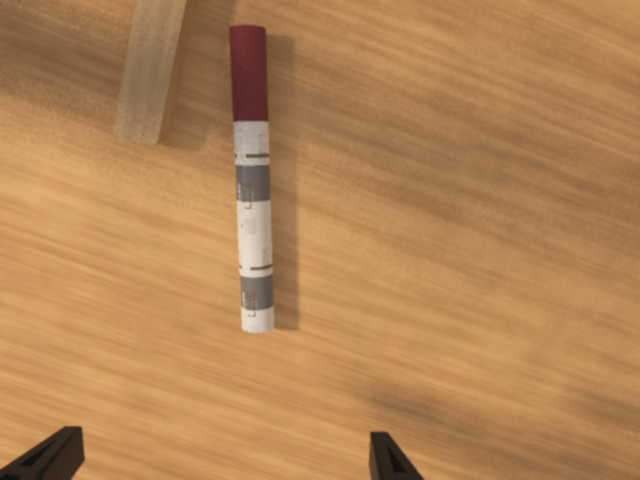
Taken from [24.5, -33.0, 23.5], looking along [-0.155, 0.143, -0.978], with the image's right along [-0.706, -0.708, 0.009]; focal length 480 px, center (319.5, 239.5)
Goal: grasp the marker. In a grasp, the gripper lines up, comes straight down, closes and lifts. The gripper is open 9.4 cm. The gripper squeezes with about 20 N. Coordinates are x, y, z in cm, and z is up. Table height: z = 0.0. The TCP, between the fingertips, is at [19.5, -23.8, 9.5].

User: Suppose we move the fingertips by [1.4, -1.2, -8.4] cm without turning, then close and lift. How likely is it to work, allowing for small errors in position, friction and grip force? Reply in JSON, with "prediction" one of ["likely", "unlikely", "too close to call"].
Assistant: {"prediction": "too close to call"}
